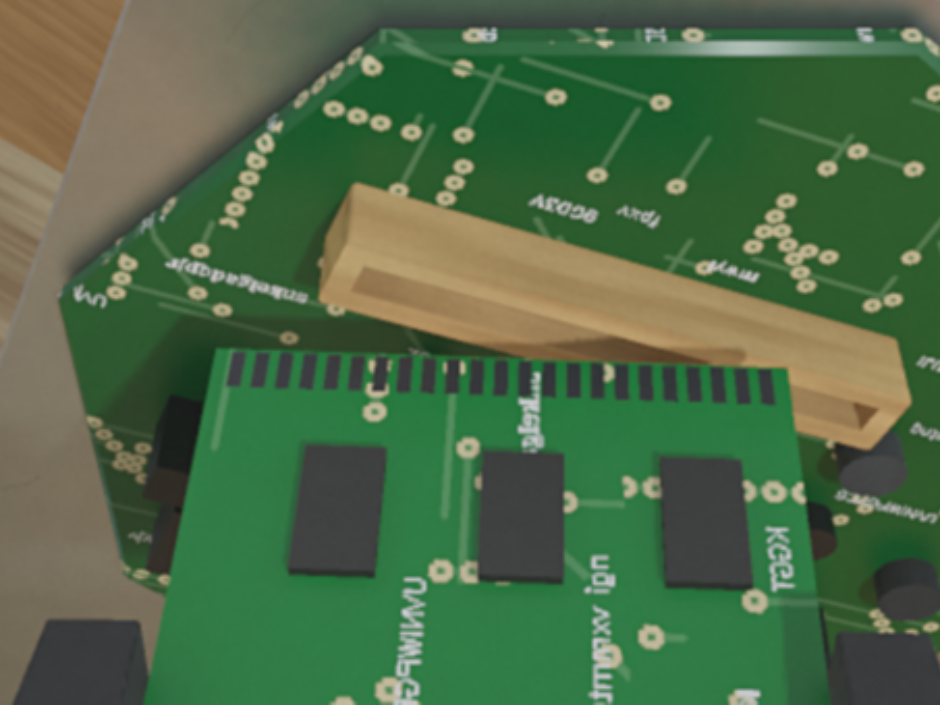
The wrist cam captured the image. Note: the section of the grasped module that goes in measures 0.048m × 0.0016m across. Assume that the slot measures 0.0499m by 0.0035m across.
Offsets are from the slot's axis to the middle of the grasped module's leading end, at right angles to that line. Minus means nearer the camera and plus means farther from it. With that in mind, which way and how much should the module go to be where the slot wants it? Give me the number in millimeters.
+5.0 mm
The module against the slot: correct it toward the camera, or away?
away
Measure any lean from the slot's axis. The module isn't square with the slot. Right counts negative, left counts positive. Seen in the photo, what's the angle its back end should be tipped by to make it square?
-1.8°
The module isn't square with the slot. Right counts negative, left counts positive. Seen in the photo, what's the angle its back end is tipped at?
1.8°
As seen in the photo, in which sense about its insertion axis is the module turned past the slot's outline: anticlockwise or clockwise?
anticlockwise
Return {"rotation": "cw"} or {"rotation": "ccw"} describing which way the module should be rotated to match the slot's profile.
{"rotation": "cw"}
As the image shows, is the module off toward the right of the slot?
No
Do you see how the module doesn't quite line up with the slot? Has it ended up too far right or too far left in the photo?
It's ended up too far left.
